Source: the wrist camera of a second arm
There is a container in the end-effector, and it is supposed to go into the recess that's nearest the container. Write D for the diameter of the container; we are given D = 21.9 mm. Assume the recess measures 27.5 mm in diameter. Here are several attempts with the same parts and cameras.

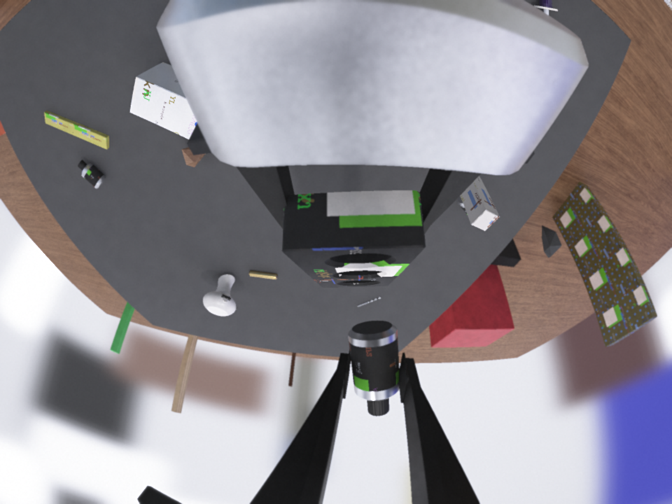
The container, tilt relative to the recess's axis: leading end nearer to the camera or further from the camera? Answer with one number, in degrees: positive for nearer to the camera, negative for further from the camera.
17

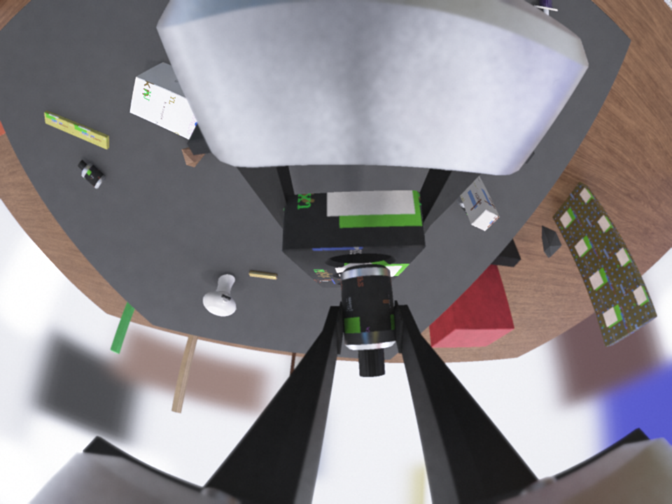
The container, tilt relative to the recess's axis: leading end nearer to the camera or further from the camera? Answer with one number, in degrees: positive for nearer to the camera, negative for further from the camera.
-2

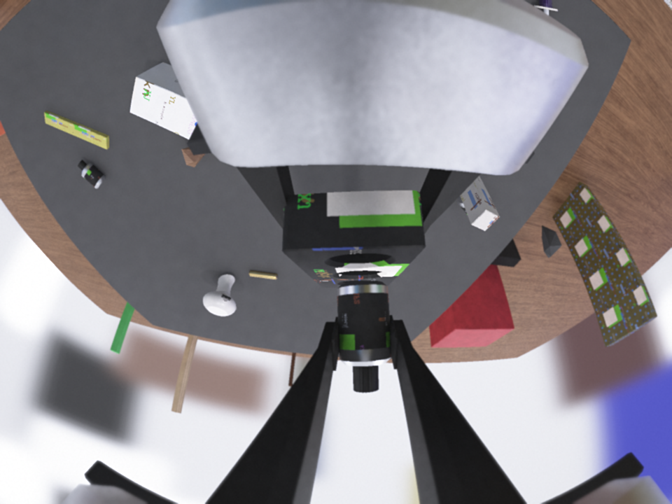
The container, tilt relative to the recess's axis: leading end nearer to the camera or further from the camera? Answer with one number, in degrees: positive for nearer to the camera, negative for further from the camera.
-1

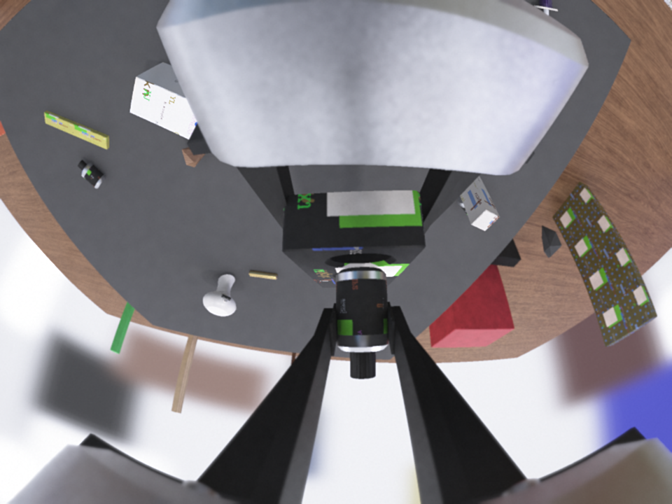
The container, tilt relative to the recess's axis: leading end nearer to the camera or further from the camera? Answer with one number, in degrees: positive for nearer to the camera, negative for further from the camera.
0

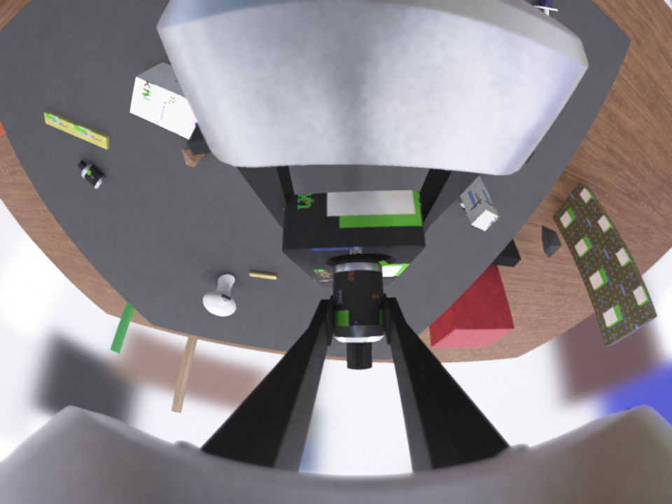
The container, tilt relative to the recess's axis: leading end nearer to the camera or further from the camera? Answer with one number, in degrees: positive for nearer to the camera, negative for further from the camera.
0

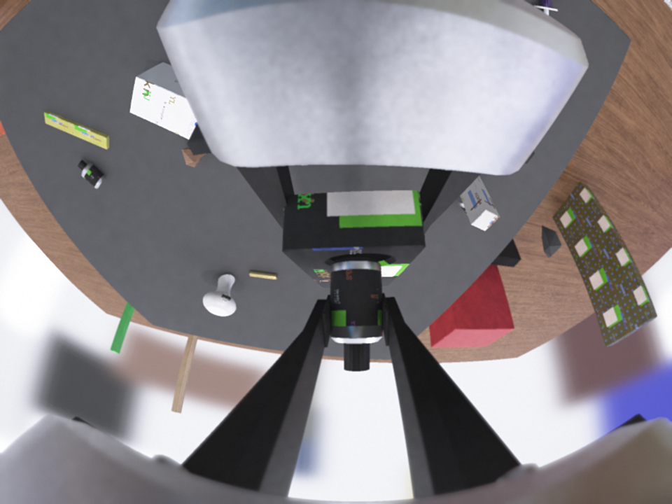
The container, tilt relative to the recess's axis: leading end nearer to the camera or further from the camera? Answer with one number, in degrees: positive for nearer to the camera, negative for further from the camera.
0

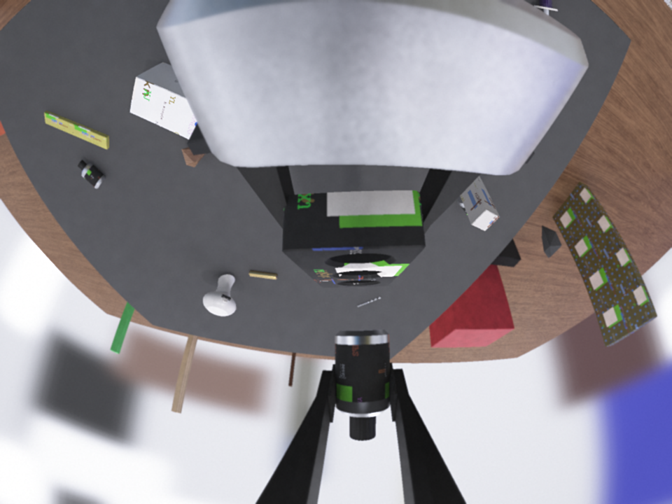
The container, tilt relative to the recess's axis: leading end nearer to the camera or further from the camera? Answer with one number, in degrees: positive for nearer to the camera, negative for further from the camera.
-2
